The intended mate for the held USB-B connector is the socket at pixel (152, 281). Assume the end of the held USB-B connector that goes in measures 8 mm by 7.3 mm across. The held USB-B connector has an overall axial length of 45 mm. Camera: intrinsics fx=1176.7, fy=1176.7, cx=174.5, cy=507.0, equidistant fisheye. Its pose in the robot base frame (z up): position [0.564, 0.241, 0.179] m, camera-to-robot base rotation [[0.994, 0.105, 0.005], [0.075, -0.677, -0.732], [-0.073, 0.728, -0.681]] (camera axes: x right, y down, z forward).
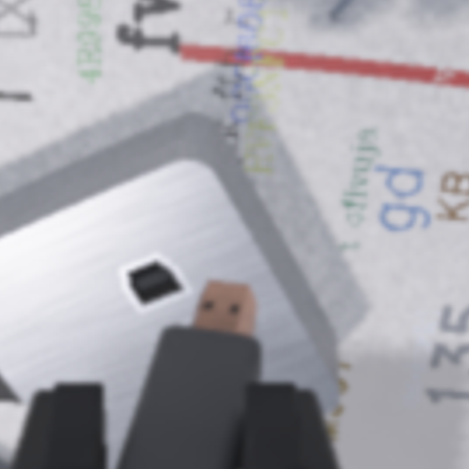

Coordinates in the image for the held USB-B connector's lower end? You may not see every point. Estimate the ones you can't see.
[228, 300]
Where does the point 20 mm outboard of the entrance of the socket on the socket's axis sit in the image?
[141, 356]
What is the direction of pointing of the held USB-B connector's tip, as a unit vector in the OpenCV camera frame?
[0.22, -0.76, 0.61]
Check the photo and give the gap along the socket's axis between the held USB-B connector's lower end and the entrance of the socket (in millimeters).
30.6
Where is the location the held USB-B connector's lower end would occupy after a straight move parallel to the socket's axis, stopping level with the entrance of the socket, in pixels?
[236, 187]
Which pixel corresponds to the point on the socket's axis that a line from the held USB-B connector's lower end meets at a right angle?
[135, 400]
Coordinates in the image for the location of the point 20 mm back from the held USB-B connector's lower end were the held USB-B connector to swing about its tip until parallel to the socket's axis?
[222, 394]
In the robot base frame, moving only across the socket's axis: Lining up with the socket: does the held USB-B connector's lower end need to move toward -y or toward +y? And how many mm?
20.6 mm -y
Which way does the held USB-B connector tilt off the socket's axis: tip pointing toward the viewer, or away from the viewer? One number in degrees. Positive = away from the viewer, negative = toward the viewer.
-5.3
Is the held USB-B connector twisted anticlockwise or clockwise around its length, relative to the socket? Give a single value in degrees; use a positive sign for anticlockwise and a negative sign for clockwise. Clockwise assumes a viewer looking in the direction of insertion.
-28.1
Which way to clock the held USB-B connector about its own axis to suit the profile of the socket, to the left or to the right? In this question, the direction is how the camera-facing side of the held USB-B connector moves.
left
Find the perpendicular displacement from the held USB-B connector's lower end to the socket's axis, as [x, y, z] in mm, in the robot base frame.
[-12.0, -20.6, 0.0]
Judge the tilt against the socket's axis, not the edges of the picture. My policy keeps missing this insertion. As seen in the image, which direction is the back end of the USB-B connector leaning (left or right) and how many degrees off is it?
Left, 7.9 degrees
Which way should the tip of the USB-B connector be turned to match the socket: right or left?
Left
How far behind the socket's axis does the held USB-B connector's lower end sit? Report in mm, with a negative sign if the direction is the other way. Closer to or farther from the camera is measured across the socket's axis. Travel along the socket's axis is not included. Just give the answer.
-20.7
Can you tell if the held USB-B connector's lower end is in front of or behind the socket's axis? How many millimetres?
20.7 mm in front
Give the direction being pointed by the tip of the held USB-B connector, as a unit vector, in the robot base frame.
[0.14, 0.09, -0.99]
